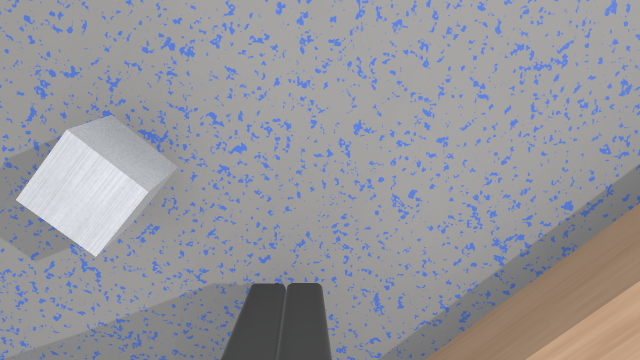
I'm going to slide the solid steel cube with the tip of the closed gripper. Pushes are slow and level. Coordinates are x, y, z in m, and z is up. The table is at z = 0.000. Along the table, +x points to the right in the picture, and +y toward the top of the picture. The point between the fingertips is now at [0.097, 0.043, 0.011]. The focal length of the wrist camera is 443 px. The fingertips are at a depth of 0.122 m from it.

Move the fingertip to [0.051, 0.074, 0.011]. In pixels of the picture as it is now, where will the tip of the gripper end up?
[103, 211]

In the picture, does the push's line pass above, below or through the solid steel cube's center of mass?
Below it

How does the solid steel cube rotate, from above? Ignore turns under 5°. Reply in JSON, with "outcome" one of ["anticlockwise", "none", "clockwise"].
{"outcome": "clockwise"}
